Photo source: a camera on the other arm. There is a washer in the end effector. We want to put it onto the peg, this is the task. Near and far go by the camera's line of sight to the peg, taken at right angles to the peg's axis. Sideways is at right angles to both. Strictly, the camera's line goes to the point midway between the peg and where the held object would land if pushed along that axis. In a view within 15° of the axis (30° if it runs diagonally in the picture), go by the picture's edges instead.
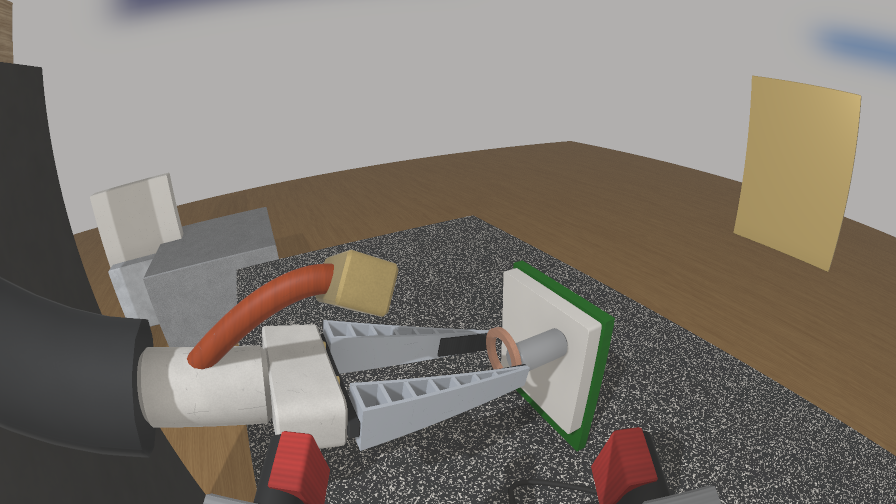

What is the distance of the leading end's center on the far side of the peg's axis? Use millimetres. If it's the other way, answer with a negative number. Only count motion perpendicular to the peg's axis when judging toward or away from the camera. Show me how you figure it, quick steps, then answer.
Leading end at [505, 354], peg at [513, 360]
Gap along the axis ≈ 0.6 mm
Pushed straight on, it lands at [506, 354]
Its miss has a component of 3.7 px farther from the camera
Scale that way ≈ 0.66 px/mm
Offset = 3.7 / 0.66 = 5.6 mm
Final answer: 5.6

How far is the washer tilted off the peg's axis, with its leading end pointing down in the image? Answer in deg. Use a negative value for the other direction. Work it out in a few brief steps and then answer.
Leading end at [505, 354]
10 mm back along its center line: [493, 358]
If it were straight, that would be at [493, 359]
The difference has a component of 0.2 px up in the image
At about 1.45 px/mm, that's 0.2 / 1.45 = 0.1 mm
Its rear end leans asin(0.1 / 10) = 1° that way, so its leading end points down in the image
Final answer: 1

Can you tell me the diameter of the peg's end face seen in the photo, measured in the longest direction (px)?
25 px

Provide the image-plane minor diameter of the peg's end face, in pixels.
12 px

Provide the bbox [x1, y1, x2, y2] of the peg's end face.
[506, 348, 520, 372]

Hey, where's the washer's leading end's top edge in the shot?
[495, 327]

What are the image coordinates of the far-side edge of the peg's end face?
[507, 362]

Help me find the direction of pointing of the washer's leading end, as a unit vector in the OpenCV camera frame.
[0.91, -0.21, 0.37]

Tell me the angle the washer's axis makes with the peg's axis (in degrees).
1°
